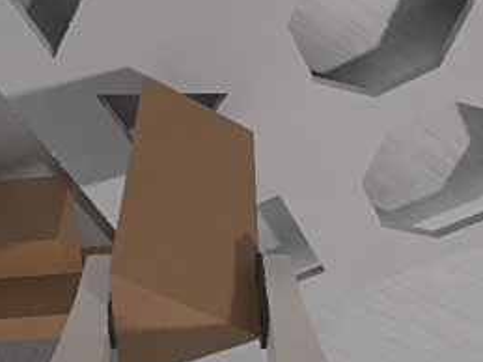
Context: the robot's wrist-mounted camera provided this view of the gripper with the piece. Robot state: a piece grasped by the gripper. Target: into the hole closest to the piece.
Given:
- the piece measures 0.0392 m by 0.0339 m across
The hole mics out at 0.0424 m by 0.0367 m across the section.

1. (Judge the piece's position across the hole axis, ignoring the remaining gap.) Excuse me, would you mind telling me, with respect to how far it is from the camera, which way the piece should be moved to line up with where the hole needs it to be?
Farther from the camera
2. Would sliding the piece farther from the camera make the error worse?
No
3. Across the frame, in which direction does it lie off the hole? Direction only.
right
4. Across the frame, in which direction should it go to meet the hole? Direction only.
left
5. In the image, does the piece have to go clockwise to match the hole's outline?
No.
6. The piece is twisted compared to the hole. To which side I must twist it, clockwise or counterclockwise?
Counterclockwise
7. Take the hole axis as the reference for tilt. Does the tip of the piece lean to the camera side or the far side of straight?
It leans to the camera side, by 2°.
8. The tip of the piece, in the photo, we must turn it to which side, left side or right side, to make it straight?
left
